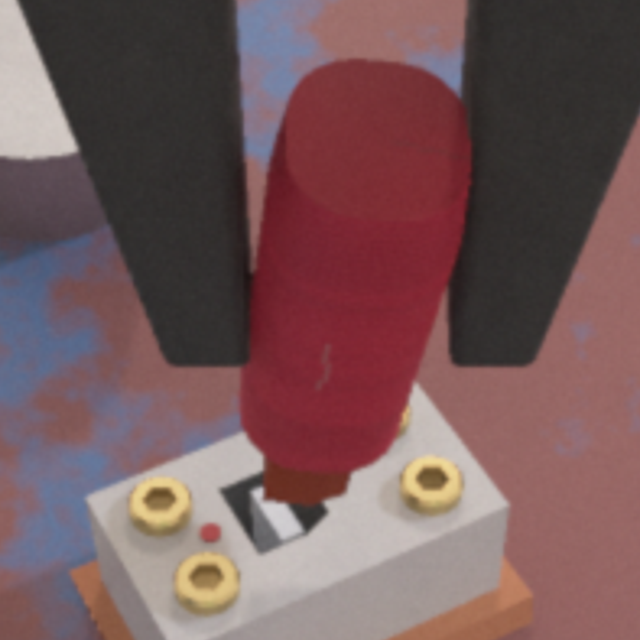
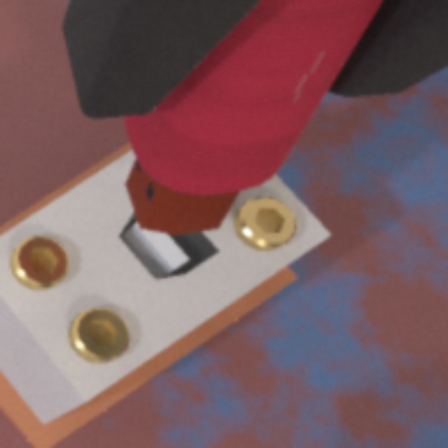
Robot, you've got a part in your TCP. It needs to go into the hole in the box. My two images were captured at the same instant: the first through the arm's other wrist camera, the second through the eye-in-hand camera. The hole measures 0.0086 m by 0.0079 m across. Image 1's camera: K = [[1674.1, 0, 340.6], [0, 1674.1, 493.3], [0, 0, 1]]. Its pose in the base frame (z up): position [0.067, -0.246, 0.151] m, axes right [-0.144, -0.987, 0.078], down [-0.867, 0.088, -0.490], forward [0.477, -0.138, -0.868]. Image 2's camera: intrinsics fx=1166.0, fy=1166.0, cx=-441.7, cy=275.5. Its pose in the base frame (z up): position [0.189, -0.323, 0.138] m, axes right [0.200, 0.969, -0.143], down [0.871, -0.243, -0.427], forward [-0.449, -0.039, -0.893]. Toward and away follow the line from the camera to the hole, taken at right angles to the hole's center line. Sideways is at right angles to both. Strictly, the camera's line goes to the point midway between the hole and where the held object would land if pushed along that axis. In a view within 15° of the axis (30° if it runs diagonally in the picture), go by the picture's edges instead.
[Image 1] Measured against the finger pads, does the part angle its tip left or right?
Left
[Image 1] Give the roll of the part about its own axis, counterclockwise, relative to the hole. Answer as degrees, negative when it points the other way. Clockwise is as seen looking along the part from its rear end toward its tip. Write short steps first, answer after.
Across its tip, its midline runs from (263, 461) to (345, 467)
Matched to the hole, that would run from (267, 480) to (341, 449)
So it's rolled about 29° clockwise
Final answer: -29
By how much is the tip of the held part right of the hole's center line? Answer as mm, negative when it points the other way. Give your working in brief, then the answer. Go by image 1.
Tip at (304, 464), hole at (276, 505)
Gap along the axis ≈ 8.0 mm
Pushed straight in, it lands at (306, 518)
Its miss has a component of 29.0 px right
Scale that way ≈ 10.86 px/mm
Offset = 29.0 / 10.86 = 2.7 mm
Final answer: 2.7
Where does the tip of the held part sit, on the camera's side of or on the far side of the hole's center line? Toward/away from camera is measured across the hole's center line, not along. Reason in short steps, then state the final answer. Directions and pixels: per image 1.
Image 1: tip at (304, 464), hole at (276, 505)
Image 2: tip at (168, 202), hole at (164, 239)
Let g be the gap along the axis, d the offset away from image 1's camera, and s the offset to the right in image 1
s ≈ 2.7 mm
In image 1 it looks 3.5 mm out along the axis: 0.61 g + 0.8 d - 0.01 s = 3.5
In image 2 it looks 2.7 mm out along the axis: 0.51 g - 0.42 d - 0.76 s = 2.7
Solving: g = 8.0 mm, d = -1.7 mm
Final answer: Camera's side
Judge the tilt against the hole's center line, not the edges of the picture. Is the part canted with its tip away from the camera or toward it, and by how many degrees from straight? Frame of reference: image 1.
Tip away from the camera, 12°
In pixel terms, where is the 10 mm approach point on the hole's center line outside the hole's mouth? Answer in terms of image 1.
(273, 436)
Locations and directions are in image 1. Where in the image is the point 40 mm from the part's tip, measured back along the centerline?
(365, 198)
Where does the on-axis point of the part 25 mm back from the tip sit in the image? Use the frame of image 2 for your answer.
(243, 47)
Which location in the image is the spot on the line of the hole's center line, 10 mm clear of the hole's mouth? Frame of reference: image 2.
(207, 207)
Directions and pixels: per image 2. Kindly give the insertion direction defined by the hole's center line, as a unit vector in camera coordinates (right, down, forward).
[0.06, 0.30, 0.95]
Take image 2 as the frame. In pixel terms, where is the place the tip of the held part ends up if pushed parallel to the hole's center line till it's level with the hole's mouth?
(136, 228)
